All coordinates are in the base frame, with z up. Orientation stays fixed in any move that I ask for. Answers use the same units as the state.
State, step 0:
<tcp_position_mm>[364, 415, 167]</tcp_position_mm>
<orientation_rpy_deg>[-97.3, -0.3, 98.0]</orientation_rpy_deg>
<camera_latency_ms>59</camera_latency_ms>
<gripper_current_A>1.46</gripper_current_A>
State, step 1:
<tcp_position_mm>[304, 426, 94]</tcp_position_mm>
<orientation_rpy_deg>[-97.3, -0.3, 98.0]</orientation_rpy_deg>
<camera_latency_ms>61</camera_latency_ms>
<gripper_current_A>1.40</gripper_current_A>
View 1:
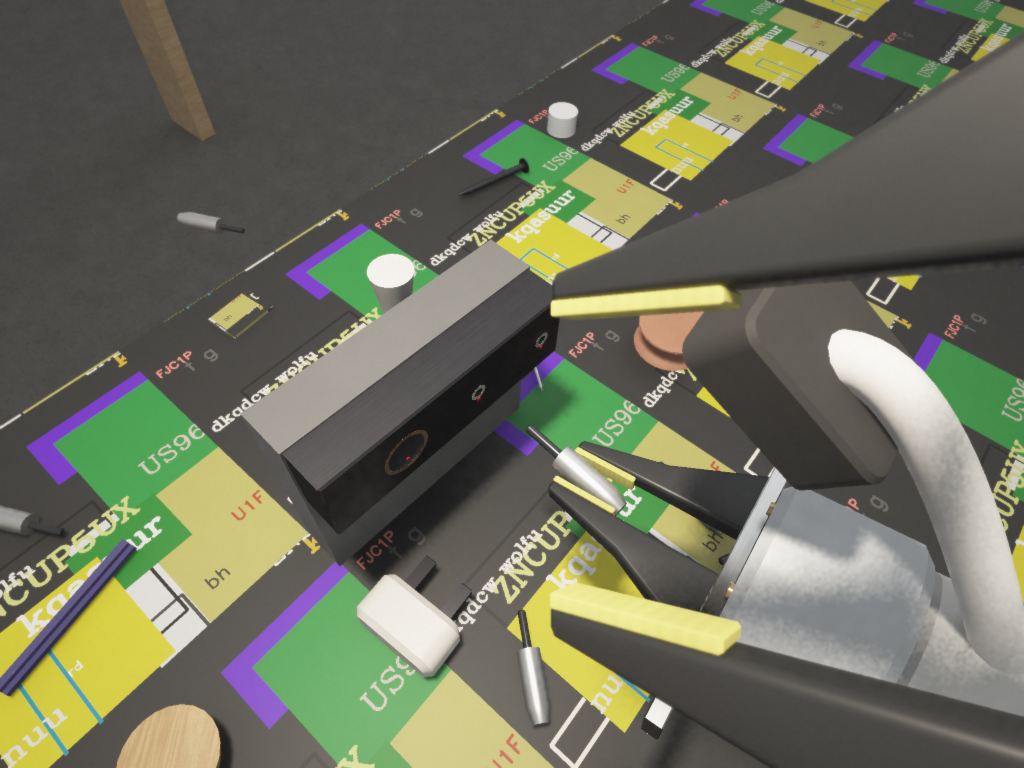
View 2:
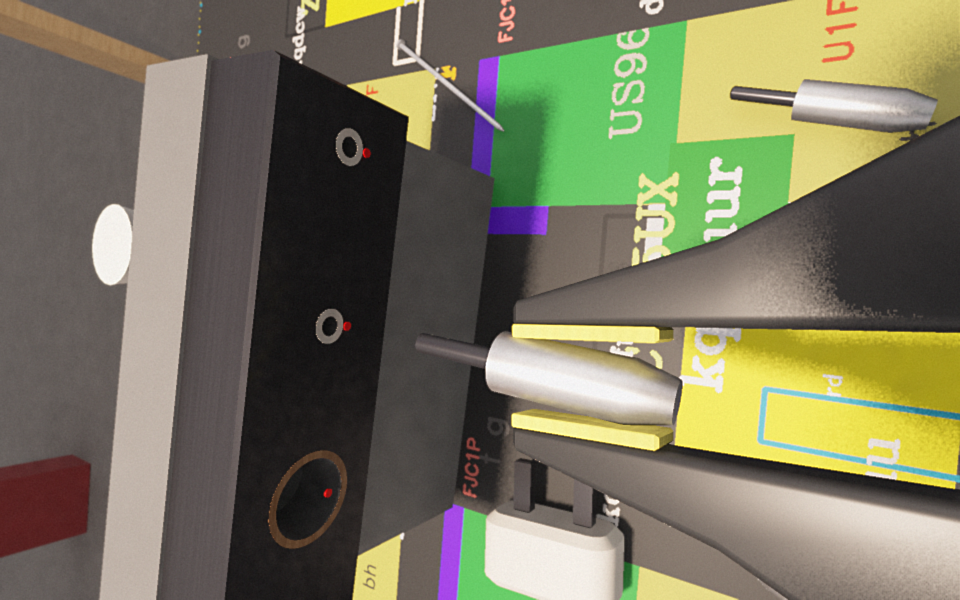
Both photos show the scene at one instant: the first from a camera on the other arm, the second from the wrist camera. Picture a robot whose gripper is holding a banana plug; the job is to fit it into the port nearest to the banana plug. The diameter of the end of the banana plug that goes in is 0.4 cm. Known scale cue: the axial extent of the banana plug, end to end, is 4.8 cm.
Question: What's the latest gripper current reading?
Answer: 1.40 A

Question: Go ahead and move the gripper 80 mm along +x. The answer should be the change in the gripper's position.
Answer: [80, 0, 0]
